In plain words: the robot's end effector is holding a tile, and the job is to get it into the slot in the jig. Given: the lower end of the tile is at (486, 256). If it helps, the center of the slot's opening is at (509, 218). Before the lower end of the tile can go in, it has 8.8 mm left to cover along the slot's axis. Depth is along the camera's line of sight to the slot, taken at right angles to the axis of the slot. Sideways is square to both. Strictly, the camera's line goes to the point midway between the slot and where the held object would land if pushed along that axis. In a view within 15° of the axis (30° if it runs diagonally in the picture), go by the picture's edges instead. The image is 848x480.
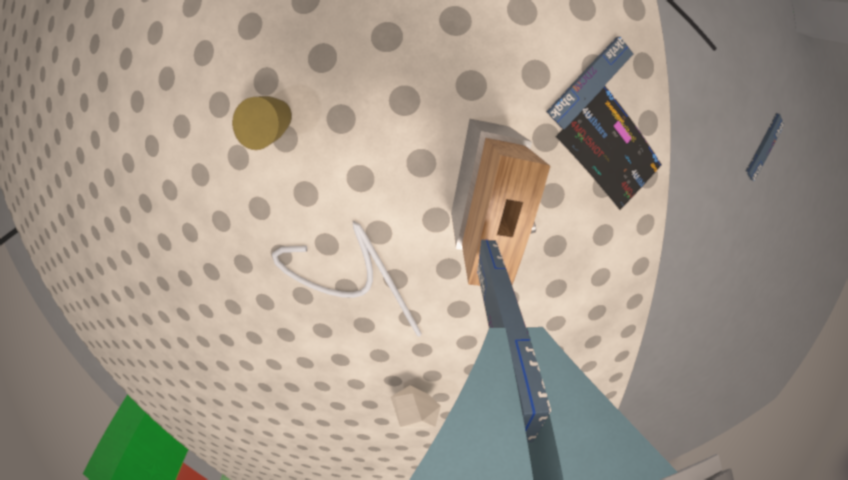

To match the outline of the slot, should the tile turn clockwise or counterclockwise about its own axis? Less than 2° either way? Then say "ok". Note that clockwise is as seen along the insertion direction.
clockwise

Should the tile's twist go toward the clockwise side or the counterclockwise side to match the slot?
clockwise

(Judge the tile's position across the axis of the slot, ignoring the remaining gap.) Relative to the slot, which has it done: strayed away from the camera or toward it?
away

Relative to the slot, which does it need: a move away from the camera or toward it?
toward

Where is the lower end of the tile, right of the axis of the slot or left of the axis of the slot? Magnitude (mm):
left, 15.1 mm

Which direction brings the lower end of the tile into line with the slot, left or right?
right
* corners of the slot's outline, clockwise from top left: (506, 198), (523, 201), (513, 237), (496, 235)
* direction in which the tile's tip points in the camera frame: [0.02, -0.48, 0.88]
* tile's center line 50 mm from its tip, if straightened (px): (509, 343)
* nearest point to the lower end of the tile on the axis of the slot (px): (514, 228)
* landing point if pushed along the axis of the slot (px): (483, 245)
